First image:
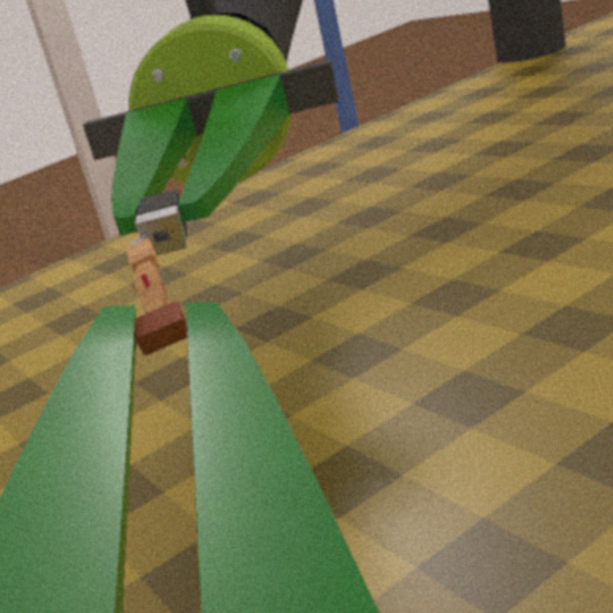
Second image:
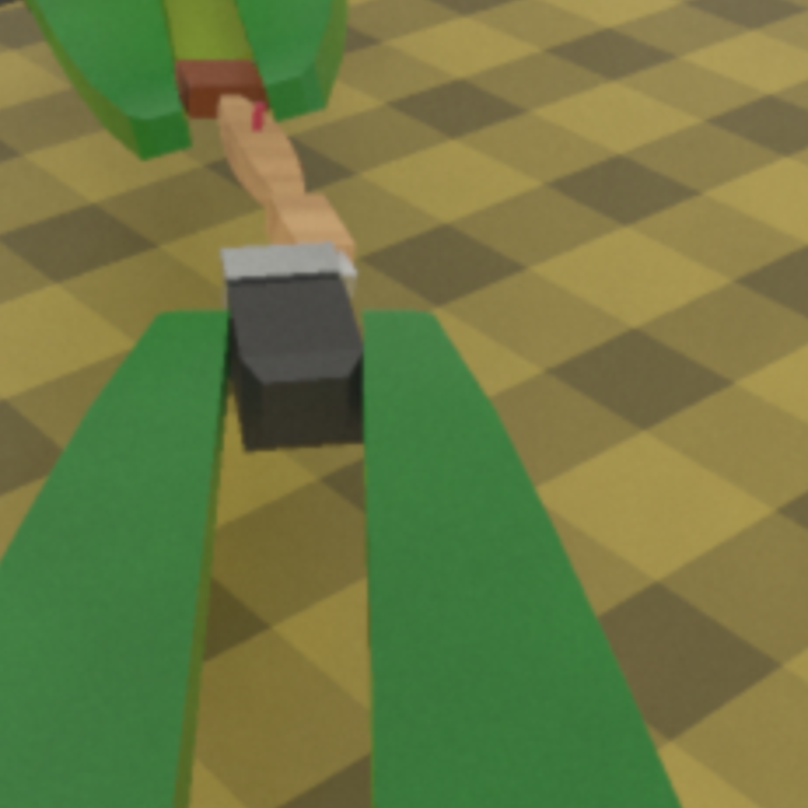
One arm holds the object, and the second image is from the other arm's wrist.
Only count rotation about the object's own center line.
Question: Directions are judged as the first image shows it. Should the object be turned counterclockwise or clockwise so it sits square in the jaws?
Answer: clockwise
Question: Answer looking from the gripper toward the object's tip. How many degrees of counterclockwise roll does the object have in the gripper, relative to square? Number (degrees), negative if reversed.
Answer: 21
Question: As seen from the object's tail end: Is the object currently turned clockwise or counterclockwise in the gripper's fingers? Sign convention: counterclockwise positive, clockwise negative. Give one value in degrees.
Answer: 21
